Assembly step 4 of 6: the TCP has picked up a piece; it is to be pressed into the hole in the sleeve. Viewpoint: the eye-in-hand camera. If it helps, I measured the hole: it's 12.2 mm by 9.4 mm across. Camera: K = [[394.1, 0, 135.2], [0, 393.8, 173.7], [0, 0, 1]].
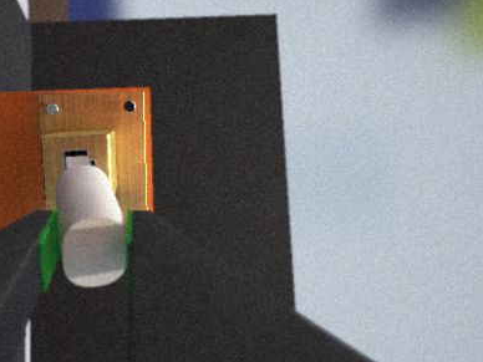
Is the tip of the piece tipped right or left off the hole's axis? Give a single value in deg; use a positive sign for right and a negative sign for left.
-13

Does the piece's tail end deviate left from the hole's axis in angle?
No

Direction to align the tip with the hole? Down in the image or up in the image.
Up

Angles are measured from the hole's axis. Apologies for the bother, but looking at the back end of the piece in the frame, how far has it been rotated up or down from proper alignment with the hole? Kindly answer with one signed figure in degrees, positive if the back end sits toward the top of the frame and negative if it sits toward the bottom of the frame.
-13°

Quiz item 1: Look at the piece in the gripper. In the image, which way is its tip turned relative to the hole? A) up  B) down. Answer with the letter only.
A

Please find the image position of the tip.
[77, 174]

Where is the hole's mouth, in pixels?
[76, 170]

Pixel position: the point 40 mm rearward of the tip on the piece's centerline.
[94, 244]

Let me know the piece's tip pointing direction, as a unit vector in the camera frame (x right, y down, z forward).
[-0.22, -0.37, 0.90]

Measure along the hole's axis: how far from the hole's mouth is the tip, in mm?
Can't tell exactly when looking along the axis: roughly 0 to 8 mm. A side view would help.

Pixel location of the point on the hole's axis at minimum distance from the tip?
[74, 171]

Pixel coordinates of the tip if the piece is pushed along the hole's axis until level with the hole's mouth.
[79, 172]

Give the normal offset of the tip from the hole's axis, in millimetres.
1 mm

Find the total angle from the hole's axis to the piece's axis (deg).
19°
